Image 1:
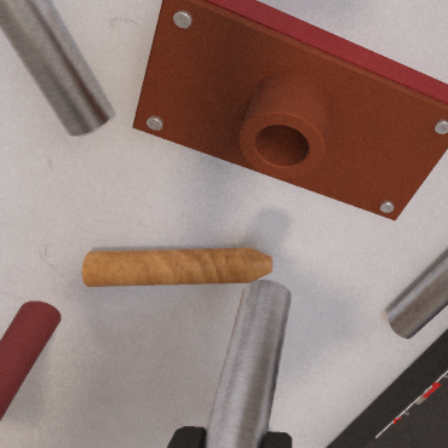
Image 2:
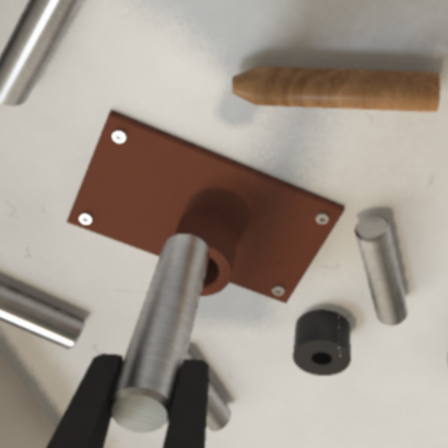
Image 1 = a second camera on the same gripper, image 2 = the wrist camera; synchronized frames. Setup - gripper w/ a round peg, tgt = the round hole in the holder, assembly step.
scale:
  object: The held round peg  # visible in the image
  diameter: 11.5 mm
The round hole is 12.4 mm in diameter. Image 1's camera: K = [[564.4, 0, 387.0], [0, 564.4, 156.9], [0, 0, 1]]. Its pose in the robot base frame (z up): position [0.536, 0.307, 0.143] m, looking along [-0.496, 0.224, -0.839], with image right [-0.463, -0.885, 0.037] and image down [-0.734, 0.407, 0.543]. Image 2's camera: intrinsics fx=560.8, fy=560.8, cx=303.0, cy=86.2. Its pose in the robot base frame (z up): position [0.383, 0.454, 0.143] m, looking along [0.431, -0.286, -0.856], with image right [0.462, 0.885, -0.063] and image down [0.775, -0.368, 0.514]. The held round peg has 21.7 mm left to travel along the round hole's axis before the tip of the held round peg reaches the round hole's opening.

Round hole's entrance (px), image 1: [281, 147]
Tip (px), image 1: [268, 292]
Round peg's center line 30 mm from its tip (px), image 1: [239, 420]
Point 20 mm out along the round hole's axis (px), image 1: [265, 208]
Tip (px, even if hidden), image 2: [186, 250]
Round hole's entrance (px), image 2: [198, 271]
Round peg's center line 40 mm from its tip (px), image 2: [143, 399]
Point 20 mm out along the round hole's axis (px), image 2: [185, 324]
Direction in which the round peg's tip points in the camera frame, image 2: [0.00, -0.40, 0.92]
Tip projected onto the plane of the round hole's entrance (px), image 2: [201, 198]
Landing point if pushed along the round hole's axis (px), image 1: [283, 223]

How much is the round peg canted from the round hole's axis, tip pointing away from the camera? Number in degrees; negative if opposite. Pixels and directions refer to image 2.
-0.3

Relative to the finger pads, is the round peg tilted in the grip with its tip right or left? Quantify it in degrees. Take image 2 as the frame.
Right, 0.1°

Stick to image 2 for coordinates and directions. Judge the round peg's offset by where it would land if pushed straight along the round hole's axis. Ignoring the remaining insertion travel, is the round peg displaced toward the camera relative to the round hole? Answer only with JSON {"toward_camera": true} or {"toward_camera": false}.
{"toward_camera": true}

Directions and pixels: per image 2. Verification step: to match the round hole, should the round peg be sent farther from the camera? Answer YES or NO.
YES
